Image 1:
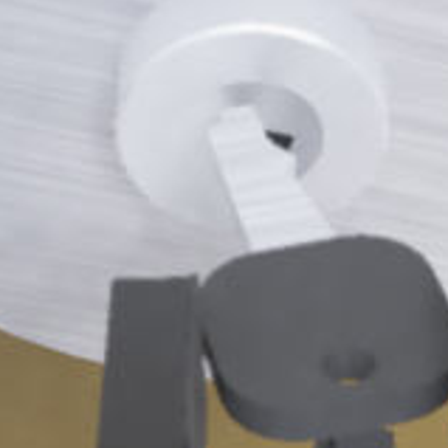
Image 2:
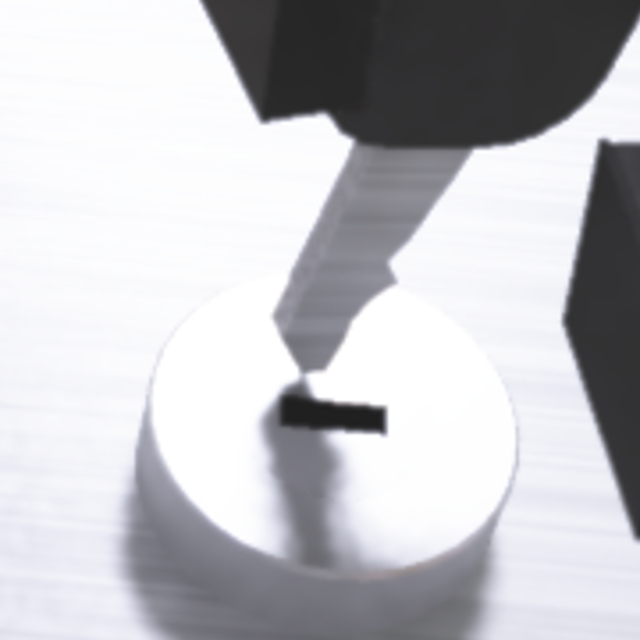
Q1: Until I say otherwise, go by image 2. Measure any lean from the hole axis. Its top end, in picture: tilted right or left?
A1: right
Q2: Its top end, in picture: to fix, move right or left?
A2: left
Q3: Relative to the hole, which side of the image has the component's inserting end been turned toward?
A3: Left
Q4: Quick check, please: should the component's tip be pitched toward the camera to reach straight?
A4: No
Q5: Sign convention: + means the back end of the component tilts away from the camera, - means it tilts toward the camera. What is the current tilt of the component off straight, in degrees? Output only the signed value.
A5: +12
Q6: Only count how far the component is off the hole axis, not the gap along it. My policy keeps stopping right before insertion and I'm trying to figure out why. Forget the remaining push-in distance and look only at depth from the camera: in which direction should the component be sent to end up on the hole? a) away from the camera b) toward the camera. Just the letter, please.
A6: b
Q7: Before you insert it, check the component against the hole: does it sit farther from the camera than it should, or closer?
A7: Farther
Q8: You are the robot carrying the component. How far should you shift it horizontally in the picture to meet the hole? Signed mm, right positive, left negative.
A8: +2.7 mm
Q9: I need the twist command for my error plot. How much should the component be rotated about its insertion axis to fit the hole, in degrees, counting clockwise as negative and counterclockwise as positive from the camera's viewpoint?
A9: -18°
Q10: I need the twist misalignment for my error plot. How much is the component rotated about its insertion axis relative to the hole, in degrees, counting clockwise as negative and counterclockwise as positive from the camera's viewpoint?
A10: 18°
